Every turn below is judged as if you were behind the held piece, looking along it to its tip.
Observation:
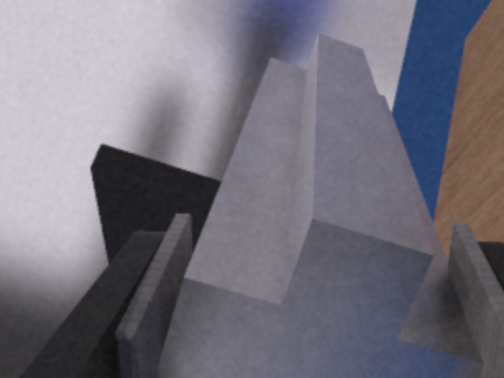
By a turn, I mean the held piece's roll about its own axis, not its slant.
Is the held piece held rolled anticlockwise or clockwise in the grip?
Clockwise
